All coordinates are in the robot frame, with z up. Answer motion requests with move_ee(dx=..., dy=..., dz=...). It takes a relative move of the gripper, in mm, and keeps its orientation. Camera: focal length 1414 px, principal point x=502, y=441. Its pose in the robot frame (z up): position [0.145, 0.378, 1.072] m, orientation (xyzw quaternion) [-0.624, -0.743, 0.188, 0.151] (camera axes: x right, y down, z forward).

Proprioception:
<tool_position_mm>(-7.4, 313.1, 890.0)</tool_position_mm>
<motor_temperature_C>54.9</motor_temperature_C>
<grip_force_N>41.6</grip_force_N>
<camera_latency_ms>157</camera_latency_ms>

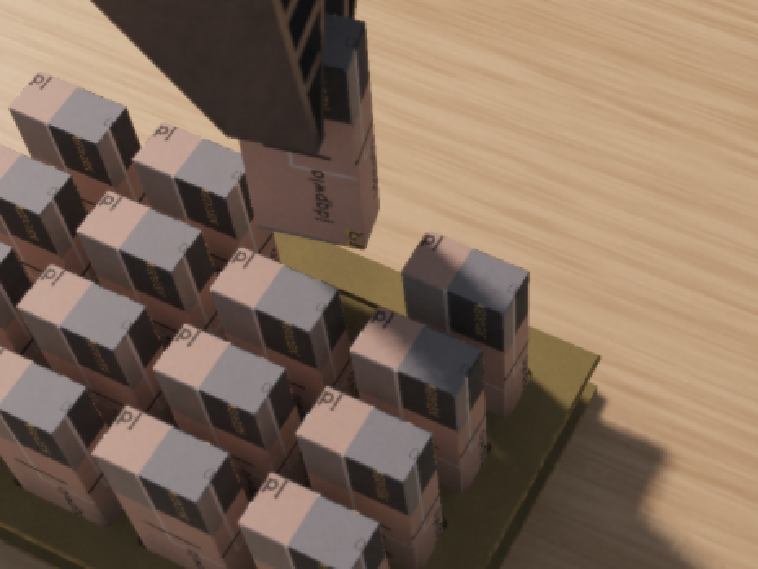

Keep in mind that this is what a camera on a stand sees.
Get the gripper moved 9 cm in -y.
move_ee(dx=0.0, dy=-90.0, dz=0.0)

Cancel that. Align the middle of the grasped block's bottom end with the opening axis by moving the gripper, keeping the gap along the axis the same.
move_ee(dx=0.7, dy=1.9, dz=0.0)
